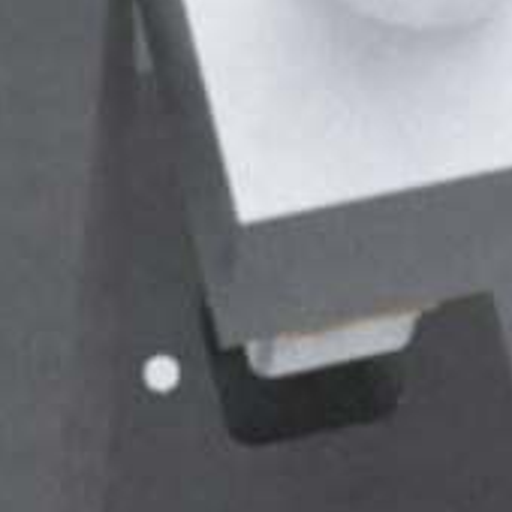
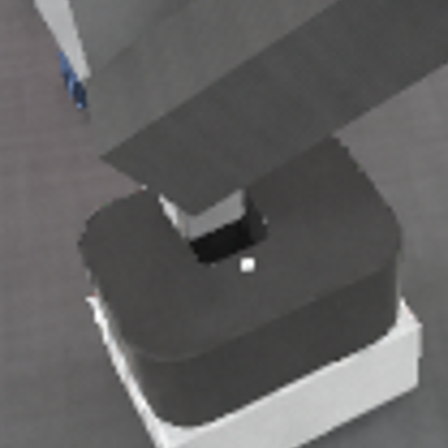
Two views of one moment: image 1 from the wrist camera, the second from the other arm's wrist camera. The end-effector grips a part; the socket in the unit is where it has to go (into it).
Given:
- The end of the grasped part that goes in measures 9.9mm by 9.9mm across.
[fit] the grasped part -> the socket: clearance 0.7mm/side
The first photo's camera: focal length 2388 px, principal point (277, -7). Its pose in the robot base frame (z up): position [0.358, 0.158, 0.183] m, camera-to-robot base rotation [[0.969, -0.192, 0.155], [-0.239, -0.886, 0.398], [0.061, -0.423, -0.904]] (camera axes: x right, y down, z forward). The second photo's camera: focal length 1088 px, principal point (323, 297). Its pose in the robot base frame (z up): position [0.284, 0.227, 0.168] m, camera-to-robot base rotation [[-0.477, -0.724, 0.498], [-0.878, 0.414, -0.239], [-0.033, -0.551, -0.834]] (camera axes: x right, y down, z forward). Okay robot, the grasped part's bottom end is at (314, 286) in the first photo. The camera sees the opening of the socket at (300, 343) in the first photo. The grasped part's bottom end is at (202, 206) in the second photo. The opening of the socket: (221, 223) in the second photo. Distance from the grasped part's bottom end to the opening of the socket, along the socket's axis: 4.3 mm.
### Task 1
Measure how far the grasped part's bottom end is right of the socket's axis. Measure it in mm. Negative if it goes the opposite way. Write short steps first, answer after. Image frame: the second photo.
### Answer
Tip at (202, 206), socket at (221, 223)
Gap along the axis ≈ 4.3 mm
Pushed straight in, it lands at (205, 224)
Its miss has a component of 15.9 px left
Scale that way ≈ 6.85 px/mm
Offset = 15.9 / 6.85 = 2.3 mm
Answer: -2.3

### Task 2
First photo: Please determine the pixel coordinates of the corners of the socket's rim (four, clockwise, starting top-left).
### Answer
(189, 277), (365, 239), (412, 411), (232, 453)

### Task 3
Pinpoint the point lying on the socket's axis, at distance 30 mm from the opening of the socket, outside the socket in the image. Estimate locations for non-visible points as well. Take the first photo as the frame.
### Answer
(342, 169)

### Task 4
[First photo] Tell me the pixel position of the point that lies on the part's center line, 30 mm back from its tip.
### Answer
(363, 94)

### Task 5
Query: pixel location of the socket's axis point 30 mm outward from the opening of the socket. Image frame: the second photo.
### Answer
(194, 76)

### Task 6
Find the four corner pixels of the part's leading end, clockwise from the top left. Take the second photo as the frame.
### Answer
(158, 196), (217, 171), (245, 215), (185, 242)

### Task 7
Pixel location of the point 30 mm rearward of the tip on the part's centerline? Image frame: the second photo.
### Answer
(170, 50)

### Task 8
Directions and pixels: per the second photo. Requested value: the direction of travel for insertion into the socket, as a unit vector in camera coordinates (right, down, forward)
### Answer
[0.03, 0.55, 0.83]

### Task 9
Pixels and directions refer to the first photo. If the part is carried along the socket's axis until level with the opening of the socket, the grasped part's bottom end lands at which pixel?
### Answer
(309, 308)

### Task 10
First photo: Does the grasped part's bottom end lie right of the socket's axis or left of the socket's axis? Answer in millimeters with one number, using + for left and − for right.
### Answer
0.0
